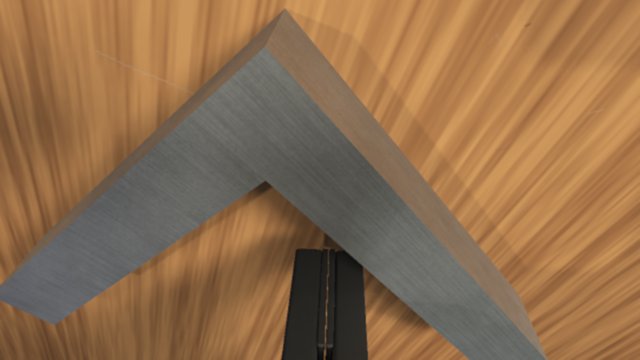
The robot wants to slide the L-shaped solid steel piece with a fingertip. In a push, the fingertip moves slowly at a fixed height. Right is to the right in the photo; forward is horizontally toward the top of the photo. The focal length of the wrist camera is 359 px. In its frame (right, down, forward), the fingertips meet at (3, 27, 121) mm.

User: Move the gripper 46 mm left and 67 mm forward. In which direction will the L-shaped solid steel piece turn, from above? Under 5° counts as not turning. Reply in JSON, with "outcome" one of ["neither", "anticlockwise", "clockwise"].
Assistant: {"outcome": "neither"}
